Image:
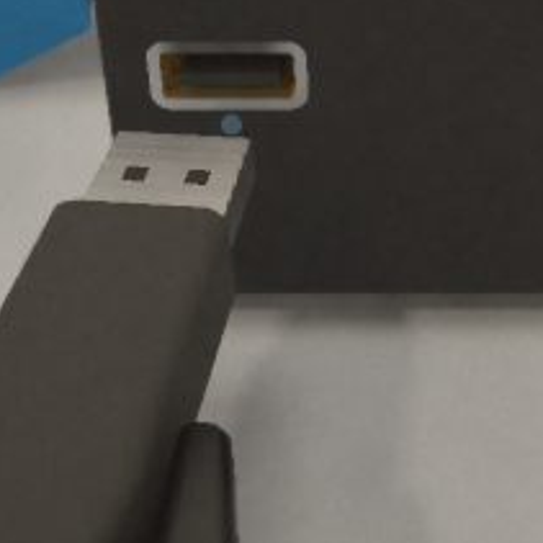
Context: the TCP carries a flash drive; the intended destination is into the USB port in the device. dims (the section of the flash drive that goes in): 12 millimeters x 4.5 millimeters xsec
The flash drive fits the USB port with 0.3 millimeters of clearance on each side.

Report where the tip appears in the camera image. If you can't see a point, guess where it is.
(187, 153)

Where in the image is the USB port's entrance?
(228, 75)

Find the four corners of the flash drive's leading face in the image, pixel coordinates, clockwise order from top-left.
(117, 129), (252, 136), (255, 177), (123, 170)

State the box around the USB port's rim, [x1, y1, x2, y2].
[158, 52, 296, 98]

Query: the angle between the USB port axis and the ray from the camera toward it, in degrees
34

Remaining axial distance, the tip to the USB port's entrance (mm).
9 mm

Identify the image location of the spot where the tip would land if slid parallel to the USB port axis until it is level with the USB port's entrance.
(204, 94)

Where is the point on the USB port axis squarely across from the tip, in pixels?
(212, 134)

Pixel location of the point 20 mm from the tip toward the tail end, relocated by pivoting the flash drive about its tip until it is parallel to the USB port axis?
(138, 317)

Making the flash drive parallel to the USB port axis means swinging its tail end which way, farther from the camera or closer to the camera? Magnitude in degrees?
4 deg closer

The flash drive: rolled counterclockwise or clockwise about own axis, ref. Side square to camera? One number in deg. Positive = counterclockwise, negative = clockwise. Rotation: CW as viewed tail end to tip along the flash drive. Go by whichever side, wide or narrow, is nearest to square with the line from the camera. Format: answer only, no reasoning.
23

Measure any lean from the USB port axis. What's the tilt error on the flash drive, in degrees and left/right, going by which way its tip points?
4° right

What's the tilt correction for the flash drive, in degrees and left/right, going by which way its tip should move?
4° left

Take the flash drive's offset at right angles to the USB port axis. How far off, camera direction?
3 mm too far from the camera.

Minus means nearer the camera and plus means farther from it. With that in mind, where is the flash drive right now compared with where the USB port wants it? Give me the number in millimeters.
+3 mm
